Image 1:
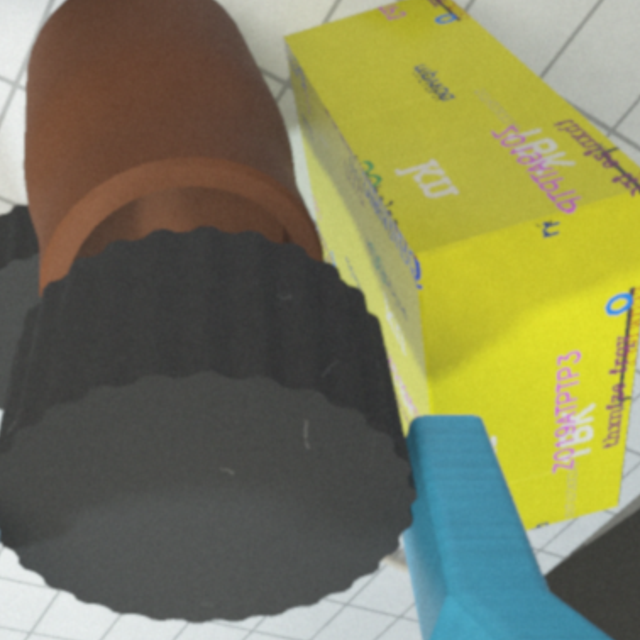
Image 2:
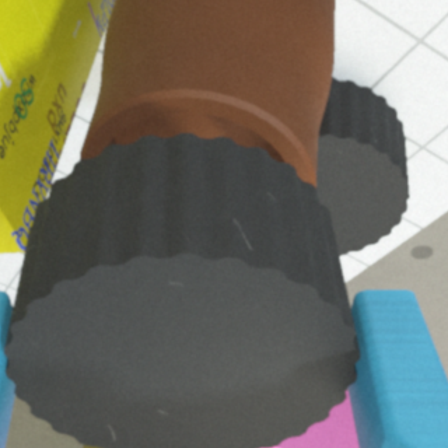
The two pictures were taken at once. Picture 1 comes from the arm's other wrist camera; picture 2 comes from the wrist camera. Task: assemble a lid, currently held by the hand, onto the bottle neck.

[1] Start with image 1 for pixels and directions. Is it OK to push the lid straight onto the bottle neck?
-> Not yet. Tilt the lid's back end 9° right and 4° toward the camera, pivoting on its leading end. Move the lid 1.9 mm toward the camera. Then push it straight on.
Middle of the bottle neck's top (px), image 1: [185, 293]
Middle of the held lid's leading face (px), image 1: [201, 376]
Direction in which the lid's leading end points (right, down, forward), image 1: [0.00, -0.73, 0.69]
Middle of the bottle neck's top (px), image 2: [194, 188]
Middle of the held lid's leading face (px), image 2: [182, 257]
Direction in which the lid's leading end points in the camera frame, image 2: [0.00, -0.73, 0.69]
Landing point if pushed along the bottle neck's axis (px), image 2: [195, 182]
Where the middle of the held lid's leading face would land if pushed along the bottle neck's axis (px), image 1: [185, 302]
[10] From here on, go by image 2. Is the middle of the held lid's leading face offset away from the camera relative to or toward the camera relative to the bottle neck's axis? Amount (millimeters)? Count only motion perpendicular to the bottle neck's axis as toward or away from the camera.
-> 1.9 mm toward
